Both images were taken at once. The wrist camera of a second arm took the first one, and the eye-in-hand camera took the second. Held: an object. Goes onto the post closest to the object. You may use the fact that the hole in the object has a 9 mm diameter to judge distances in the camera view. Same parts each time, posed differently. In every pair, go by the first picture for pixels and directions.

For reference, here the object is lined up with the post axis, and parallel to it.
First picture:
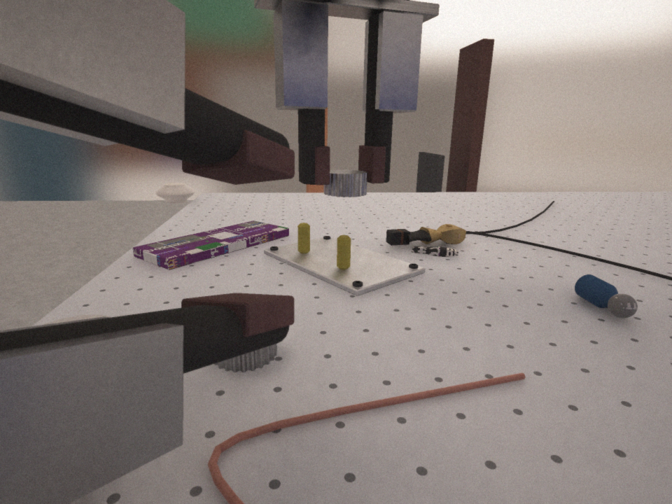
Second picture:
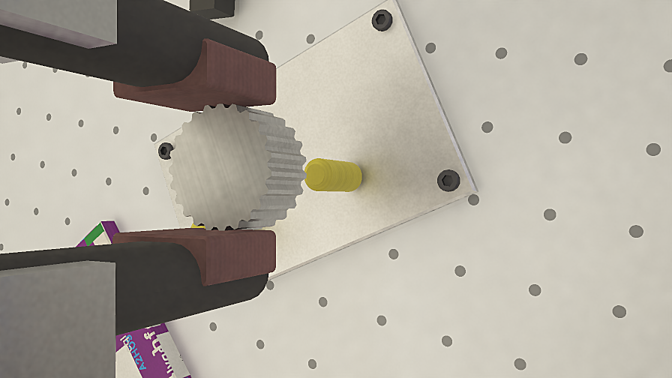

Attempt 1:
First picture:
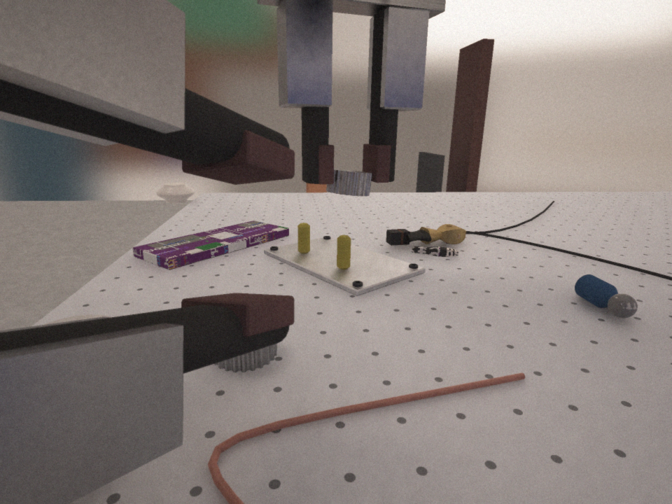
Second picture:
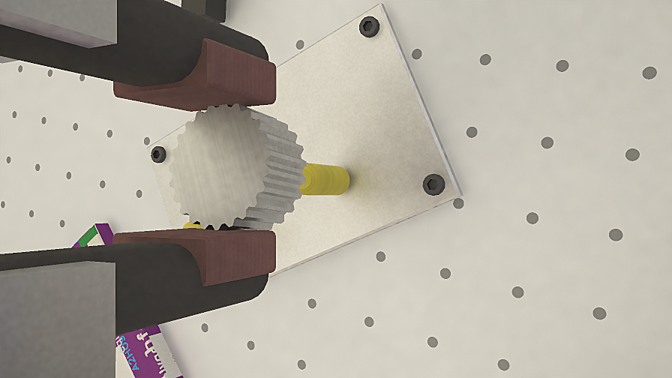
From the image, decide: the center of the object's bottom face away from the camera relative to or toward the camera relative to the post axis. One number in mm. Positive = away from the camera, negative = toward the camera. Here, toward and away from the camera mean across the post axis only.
-4.3

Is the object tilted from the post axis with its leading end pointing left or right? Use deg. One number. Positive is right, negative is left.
-5

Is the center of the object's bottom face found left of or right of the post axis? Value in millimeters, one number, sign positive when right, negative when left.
1.6

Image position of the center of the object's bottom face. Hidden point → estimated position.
(347, 193)

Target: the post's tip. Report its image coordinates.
(344, 236)

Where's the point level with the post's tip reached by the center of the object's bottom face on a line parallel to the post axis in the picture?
(346, 237)

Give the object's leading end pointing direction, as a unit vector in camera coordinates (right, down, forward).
[-0.11, 0.97, 0.24]

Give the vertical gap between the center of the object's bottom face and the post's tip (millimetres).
27.6 mm

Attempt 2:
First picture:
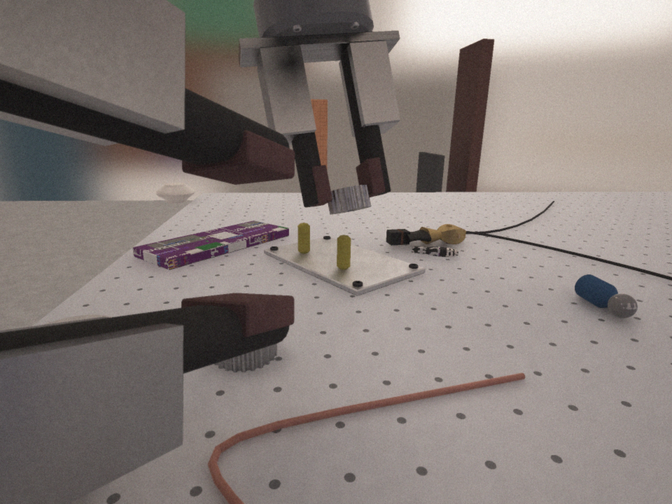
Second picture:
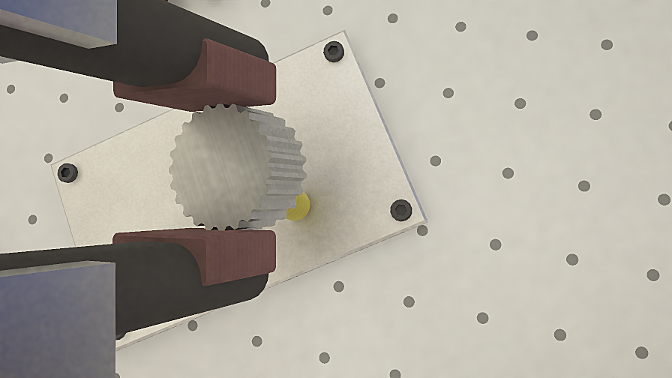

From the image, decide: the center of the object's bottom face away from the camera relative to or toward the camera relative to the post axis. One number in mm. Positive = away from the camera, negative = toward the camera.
1.4

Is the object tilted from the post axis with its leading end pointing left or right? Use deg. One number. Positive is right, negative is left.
12

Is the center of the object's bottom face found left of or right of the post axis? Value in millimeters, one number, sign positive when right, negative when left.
3.6

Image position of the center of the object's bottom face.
(350, 210)

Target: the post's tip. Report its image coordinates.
(344, 236)

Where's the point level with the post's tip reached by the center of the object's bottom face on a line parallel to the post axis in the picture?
(349, 235)

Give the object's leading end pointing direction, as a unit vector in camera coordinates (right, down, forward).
[0.19, 0.98, 0.04]

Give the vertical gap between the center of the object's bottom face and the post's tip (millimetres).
16.0 mm
